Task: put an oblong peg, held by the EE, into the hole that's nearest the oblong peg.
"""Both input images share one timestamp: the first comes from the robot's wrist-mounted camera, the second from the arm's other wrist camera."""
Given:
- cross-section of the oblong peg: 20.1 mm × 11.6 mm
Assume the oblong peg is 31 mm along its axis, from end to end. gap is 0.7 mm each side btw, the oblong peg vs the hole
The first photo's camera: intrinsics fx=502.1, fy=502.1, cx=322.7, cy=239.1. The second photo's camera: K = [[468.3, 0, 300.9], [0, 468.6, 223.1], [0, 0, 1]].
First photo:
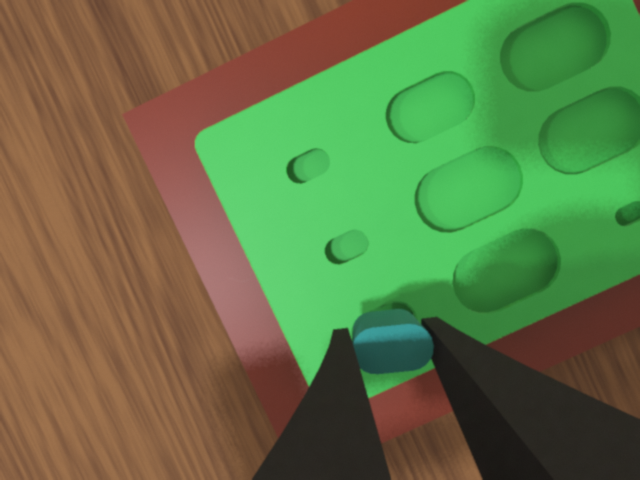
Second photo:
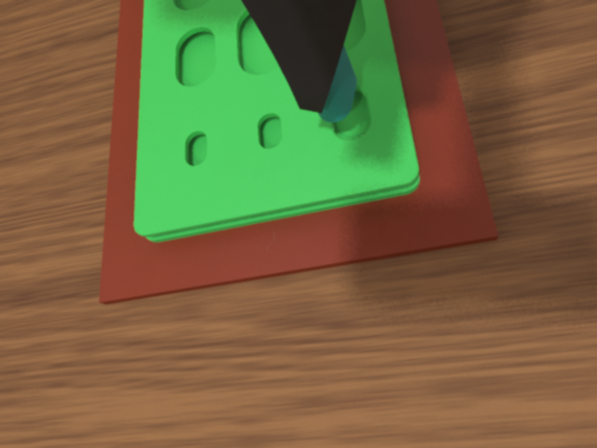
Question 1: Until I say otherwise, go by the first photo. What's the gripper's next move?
Swing the oblong peg's back end 2° right and 3° down in the image, pivoting on its tip. Twist it 19° counterclockwise, as seen from its back end. Move the oblong peg 0.9 mm right and 1.9 mm down in the image. Then slide it straight in.
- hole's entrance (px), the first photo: [384, 327]
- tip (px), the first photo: [385, 329]
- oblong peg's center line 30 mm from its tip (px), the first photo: [392, 348]
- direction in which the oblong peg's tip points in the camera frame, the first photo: [0.06, 0.02, 1.00]
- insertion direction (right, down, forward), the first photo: [0.03, -0.04, 1.00]
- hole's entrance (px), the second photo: [349, 111]
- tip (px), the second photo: [337, 95]
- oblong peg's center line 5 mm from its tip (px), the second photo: [333, 86]
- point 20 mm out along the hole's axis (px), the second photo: [337, 76]
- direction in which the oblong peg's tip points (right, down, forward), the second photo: [0.33, 0.32, 0.89]
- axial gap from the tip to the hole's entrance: 10.7 mm
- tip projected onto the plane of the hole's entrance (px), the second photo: [343, 113]
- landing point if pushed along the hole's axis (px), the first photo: [381, 322]
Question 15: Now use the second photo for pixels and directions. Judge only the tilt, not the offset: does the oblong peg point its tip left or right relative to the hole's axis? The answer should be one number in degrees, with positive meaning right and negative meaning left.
+4
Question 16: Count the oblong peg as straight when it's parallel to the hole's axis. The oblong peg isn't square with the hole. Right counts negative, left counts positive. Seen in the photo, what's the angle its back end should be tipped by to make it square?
-4°
